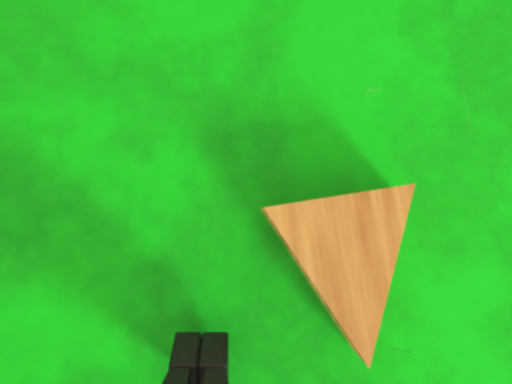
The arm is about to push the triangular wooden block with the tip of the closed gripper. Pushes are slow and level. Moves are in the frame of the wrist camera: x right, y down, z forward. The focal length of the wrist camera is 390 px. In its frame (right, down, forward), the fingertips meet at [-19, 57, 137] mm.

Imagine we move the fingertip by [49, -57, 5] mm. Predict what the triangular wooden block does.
It slides, and turns clockwise by about 35° (seen from above).
